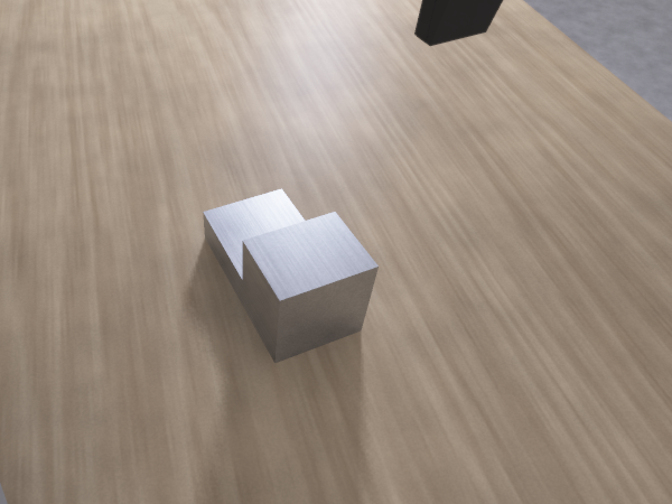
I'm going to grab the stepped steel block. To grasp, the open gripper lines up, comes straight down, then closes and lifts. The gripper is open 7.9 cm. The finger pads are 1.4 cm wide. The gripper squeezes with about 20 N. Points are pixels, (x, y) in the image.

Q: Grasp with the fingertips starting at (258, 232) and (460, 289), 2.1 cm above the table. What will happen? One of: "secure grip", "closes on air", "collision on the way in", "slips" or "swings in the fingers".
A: slips
